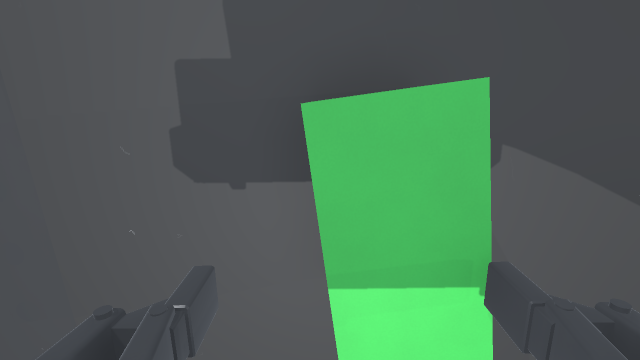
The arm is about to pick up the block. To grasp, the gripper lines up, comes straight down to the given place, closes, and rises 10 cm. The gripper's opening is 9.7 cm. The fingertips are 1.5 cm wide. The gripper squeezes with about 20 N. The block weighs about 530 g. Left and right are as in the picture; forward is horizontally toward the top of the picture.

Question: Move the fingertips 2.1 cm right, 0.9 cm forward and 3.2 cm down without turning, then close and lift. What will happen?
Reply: It's held firmly, and lifts cleanly.

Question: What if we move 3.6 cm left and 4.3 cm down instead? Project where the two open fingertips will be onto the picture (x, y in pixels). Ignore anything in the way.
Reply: (170, 238) and (368, 235)

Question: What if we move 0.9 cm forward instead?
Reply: (215, 263) and (488, 260)

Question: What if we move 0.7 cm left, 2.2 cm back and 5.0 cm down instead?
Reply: (236, 271) and (419, 268)

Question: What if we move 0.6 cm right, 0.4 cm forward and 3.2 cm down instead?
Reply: (251, 240) and (465, 237)

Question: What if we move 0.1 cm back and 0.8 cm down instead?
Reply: (223, 279) and (474, 275)

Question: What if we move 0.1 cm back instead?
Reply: (217, 289) and (485, 286)

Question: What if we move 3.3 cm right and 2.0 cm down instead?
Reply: (310, 261) and (542, 258)

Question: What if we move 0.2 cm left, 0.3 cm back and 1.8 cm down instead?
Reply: (225, 270) and (458, 267)
